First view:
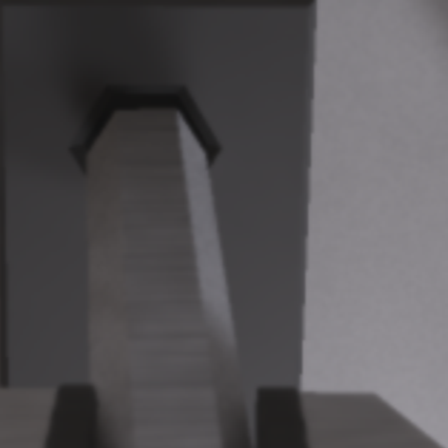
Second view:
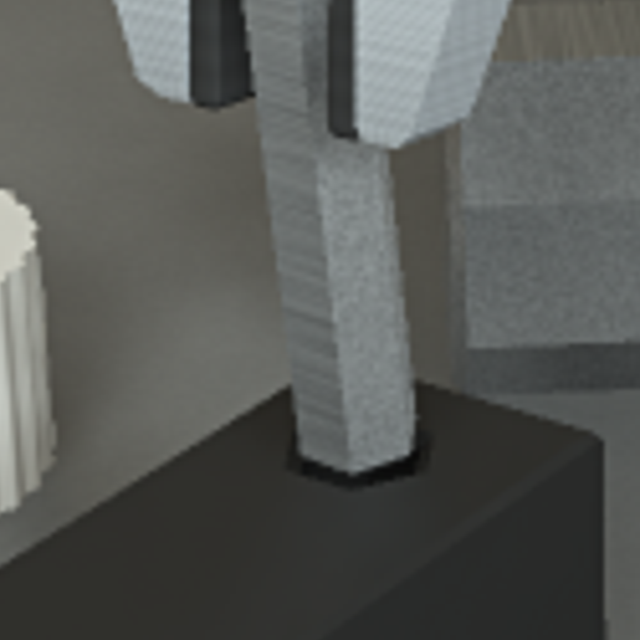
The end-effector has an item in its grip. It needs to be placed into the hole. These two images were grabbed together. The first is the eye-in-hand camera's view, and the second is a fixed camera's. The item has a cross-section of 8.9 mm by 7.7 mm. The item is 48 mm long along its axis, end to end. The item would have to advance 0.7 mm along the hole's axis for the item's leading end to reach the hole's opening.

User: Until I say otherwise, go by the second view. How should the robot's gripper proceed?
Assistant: Tilt the item's back end 4° right and 8° away from the camera, pivoting on its leading end. Then slide it straight in.
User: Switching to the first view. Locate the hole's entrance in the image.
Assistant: (145, 148)
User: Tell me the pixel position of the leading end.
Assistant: (145, 151)
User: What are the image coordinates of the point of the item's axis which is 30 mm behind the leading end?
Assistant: (168, 411)
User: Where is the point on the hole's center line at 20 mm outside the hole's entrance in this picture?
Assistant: (146, 260)
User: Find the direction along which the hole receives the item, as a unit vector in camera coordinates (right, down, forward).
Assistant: [-0.04, -0.26, 0.96]
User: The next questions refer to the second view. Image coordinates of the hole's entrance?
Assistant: (359, 451)
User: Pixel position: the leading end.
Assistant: (359, 442)
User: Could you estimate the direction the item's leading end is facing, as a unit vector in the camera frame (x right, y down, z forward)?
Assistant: [0.08, 0.84, 0.53]
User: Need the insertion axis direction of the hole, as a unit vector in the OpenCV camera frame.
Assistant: [0.03, 0.92, 0.40]
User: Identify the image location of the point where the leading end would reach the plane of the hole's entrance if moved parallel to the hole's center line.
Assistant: (360, 451)
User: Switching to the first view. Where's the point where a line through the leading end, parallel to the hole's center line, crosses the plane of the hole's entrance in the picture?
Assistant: (145, 148)
